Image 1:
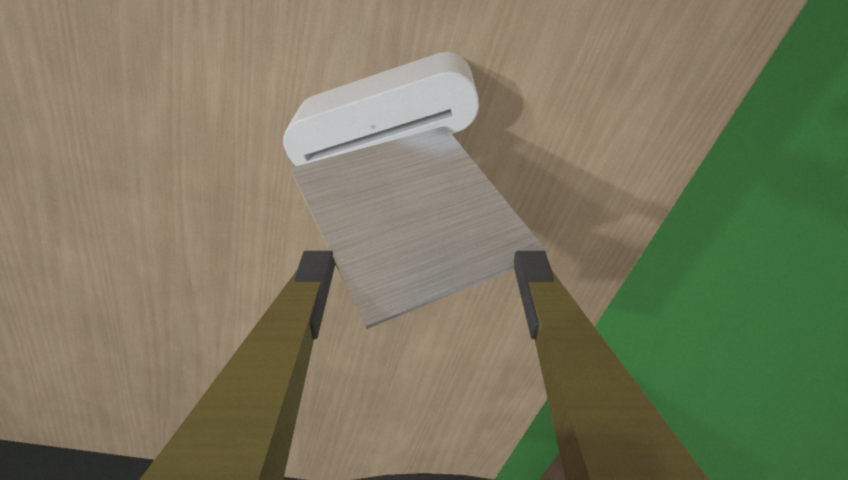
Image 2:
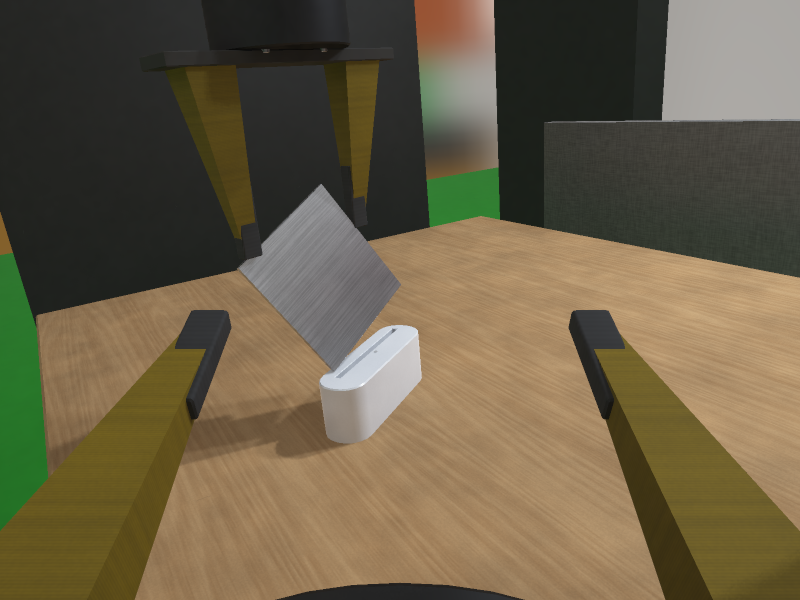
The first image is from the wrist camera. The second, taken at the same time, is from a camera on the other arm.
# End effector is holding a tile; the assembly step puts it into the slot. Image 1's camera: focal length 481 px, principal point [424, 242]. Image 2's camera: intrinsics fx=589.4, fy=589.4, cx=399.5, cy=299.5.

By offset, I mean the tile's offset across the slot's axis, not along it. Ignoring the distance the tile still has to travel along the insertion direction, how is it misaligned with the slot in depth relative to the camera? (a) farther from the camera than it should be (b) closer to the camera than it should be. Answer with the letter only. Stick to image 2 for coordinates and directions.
b

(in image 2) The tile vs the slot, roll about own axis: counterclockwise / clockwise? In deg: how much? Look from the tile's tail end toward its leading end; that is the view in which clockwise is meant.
Clockwise, 18°

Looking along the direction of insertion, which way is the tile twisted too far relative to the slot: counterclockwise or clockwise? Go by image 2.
clockwise

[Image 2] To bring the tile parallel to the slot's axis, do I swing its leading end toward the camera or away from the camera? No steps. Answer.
Toward

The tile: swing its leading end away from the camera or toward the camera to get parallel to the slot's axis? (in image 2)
Toward

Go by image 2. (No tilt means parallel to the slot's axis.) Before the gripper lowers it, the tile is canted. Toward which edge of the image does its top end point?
Left

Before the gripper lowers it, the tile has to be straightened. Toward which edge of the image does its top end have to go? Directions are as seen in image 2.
Right

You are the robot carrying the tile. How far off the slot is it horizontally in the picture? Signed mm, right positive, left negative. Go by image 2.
+1.7 mm

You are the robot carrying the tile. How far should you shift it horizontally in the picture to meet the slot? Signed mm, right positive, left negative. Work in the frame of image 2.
-1.7 mm
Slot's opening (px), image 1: [376, 136]
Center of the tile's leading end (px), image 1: [371, 147]
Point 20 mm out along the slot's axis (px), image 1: [372, 156]
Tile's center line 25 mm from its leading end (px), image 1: [397, 186]
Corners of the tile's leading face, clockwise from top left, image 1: [291, 167], [443, 125], [442, 130], [292, 171]
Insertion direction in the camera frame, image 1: [0.00, -0.58, 0.81]
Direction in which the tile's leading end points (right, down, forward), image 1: [-0.45, -0.71, 0.54]
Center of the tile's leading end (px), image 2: [368, 326]
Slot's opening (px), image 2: [368, 351]
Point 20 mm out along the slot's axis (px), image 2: [364, 319]
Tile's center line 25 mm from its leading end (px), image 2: [341, 294]
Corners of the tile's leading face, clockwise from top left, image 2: [398, 285], [401, 285], [335, 370], [333, 370]
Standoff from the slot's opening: 15.9 mm
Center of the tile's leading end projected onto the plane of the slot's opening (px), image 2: [371, 351]
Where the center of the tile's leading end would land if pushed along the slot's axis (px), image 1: [375, 132]

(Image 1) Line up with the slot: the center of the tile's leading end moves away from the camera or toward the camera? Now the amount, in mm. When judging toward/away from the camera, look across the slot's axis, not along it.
Away, 1.7 mm

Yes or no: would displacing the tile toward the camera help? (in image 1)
No

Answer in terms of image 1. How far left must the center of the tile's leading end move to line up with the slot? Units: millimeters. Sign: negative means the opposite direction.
-1.0

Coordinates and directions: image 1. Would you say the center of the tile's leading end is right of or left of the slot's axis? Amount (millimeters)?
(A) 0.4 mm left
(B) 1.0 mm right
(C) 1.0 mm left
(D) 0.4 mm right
C
